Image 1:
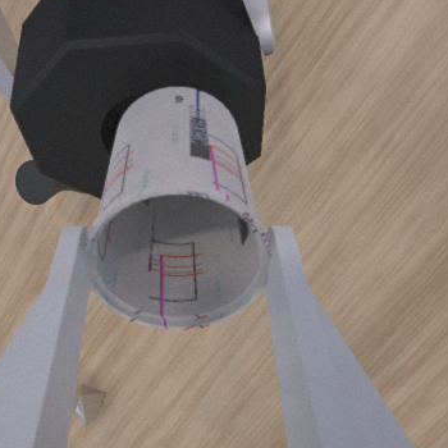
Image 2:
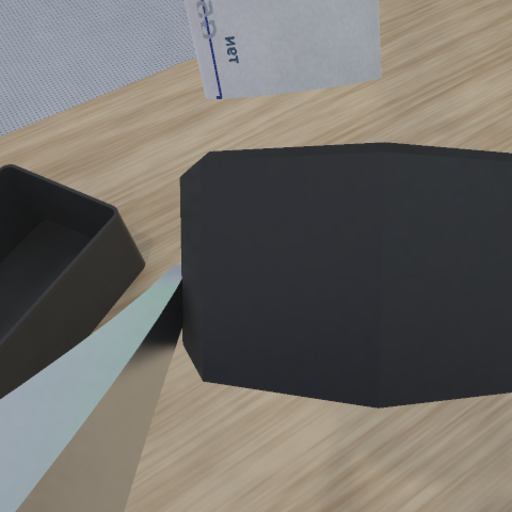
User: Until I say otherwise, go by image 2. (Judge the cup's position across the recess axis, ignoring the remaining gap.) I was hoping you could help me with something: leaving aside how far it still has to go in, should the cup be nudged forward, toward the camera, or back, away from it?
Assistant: back
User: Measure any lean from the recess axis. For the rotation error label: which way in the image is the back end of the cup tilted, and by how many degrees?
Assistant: Left, 8°
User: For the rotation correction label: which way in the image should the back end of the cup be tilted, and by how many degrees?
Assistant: Right, 8°
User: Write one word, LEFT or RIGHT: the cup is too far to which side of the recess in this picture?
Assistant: LEFT
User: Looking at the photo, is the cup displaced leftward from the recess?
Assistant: Yes
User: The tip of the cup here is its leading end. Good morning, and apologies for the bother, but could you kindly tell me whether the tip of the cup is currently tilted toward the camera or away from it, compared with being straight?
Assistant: Away
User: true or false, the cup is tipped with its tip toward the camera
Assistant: false
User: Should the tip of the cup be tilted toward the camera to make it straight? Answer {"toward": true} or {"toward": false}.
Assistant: {"toward": true}
